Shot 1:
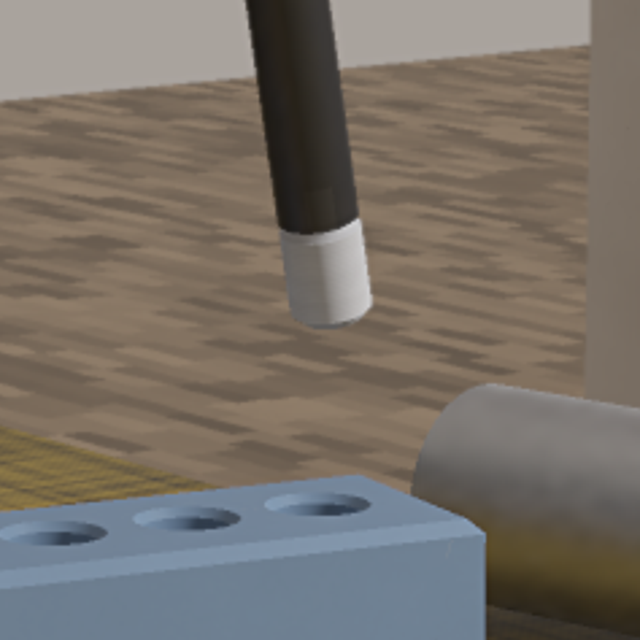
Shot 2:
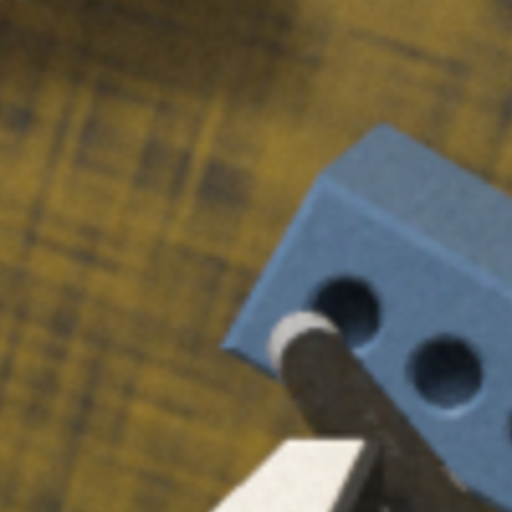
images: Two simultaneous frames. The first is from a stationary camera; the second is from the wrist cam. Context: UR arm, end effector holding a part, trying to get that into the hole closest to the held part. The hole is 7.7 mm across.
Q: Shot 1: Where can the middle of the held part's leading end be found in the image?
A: (332, 317)
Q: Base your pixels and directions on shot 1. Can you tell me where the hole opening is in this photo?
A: (317, 504)
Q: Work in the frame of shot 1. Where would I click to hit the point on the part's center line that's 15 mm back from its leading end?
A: (309, 158)
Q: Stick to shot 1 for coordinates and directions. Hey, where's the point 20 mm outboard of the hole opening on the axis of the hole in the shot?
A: (319, 276)
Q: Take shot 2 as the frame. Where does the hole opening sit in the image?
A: (345, 316)
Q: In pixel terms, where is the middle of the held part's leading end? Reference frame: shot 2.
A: (303, 346)
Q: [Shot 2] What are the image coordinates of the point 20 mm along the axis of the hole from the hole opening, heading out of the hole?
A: (318, 354)
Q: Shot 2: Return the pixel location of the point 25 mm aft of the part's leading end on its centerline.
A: (339, 399)
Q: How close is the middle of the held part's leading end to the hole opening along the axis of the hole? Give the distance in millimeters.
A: 16 mm
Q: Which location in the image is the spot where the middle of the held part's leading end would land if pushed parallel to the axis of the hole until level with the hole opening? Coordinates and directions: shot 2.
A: (326, 315)
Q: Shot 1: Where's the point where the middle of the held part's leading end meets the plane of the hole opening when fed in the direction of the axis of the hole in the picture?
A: (331, 500)
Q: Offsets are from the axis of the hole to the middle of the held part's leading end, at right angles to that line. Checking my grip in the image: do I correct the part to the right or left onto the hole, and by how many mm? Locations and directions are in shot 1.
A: Left, 1 mm
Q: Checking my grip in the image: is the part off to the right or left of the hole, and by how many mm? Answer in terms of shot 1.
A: Right, 1 mm
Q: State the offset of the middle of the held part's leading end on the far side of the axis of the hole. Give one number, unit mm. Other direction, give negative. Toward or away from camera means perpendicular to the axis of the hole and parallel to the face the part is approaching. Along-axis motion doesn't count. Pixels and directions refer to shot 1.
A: 2
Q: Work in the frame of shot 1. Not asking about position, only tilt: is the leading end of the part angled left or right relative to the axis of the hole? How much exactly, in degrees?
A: 7.7° right
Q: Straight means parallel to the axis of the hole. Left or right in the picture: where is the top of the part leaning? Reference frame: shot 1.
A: Left
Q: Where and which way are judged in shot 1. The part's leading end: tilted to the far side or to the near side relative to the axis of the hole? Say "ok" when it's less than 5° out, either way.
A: Far side
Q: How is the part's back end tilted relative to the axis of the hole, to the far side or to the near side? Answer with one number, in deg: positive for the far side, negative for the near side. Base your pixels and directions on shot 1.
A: -14.1
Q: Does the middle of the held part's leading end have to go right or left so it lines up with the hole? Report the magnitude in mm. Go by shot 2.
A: 2 mm right
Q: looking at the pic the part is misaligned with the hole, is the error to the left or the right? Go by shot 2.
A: to the left
